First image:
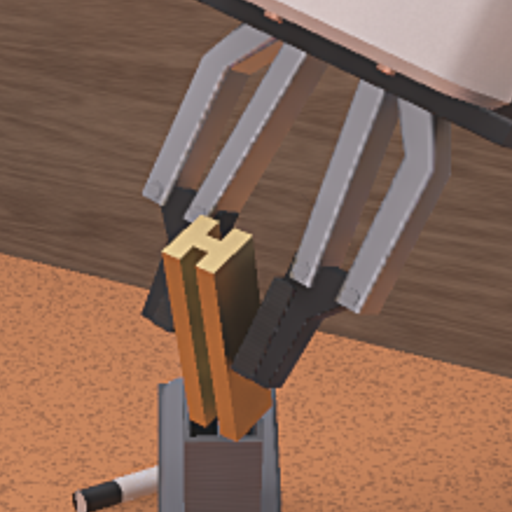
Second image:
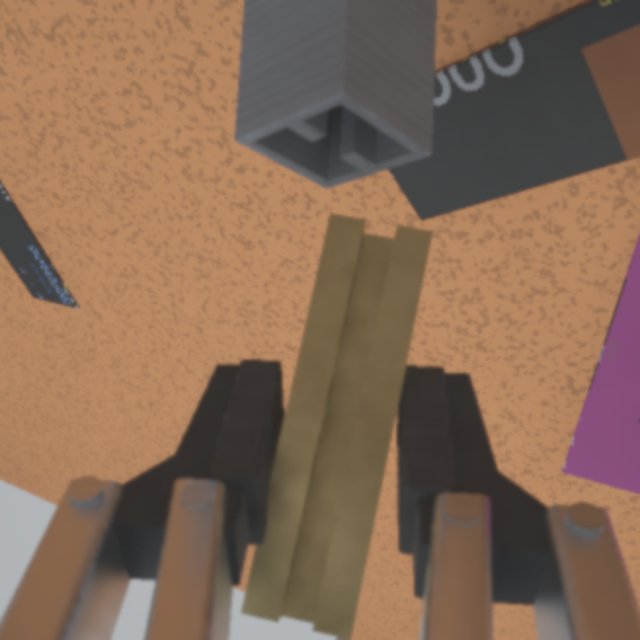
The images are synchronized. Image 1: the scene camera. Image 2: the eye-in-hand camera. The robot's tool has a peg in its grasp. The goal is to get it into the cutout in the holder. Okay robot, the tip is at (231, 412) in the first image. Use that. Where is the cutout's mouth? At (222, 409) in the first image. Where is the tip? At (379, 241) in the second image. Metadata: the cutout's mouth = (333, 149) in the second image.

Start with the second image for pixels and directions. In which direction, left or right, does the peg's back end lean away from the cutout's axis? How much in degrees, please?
9° left
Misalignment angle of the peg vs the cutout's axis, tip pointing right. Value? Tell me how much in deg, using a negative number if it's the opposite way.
9
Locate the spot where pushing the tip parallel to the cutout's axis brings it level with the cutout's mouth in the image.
(382, 169)
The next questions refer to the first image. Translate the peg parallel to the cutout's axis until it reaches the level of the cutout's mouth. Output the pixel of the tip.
(230, 439)
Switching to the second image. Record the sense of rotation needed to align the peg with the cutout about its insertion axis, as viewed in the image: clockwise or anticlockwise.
anticlockwise
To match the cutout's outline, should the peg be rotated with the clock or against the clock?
against
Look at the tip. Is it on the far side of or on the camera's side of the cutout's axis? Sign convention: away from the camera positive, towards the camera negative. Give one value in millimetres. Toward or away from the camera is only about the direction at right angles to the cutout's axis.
7.0
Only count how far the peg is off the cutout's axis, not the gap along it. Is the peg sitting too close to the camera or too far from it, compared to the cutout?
Too far
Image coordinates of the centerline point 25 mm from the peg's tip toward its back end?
(349, 381)
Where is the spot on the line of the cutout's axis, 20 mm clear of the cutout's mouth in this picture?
(327, 266)
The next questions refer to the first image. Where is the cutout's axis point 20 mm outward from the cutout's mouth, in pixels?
(222, 367)
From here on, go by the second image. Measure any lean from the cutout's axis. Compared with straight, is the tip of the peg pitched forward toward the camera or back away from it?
The tip is pitched back away from the camera.
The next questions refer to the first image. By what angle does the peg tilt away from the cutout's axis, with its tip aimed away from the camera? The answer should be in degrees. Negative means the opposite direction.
-7
